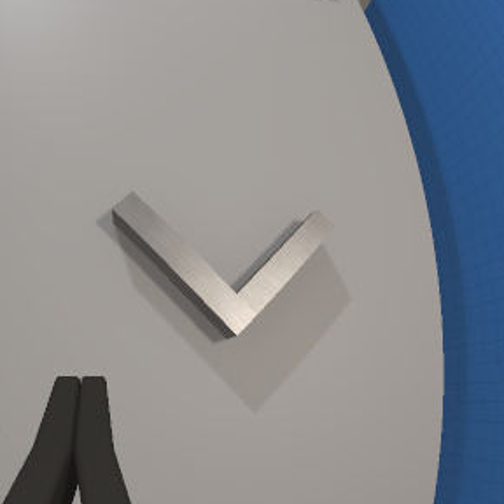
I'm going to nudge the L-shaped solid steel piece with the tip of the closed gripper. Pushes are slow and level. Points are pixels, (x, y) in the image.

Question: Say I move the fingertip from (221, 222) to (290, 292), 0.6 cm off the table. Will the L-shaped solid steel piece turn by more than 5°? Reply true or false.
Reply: true
